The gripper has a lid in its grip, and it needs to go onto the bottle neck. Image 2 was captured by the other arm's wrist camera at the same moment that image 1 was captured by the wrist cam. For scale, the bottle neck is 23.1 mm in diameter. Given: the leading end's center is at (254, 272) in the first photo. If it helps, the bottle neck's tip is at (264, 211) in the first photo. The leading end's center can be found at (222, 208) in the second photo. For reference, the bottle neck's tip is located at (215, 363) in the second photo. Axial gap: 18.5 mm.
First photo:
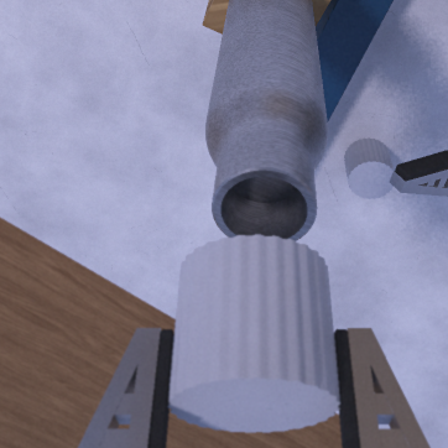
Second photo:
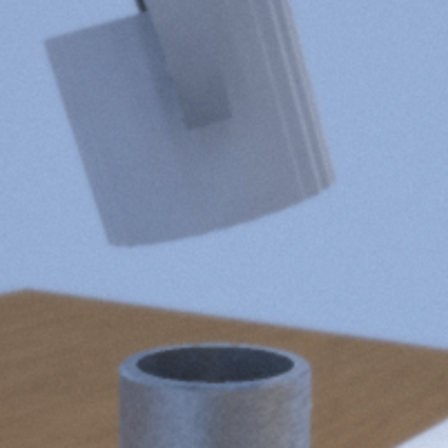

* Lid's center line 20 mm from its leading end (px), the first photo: (254, 384)
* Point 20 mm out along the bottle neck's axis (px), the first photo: (261, 282)
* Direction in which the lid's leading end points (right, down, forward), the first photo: [0.00, -0.72, 0.70]
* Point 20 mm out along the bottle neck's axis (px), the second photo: (216, 197)
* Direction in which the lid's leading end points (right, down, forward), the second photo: [0.25, 0.93, 0.28]
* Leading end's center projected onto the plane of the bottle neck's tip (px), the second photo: (221, 360)
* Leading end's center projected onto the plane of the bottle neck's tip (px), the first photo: (257, 208)
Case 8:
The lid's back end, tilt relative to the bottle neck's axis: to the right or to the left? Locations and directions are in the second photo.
Left
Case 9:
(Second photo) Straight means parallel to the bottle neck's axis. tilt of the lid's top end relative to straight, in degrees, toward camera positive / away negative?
+3.4°
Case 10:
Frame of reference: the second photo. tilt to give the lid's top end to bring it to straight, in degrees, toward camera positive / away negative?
-3.4°
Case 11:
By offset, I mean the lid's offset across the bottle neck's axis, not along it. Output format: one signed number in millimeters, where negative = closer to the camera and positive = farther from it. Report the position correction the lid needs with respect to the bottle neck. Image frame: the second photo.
-2
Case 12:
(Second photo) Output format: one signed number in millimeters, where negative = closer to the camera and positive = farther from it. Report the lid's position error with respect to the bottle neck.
2
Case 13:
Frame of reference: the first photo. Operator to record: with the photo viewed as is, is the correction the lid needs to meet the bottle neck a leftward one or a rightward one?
Rightward
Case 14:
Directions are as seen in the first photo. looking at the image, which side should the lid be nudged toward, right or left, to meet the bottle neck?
right
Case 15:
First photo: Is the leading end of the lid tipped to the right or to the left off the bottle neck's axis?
Left
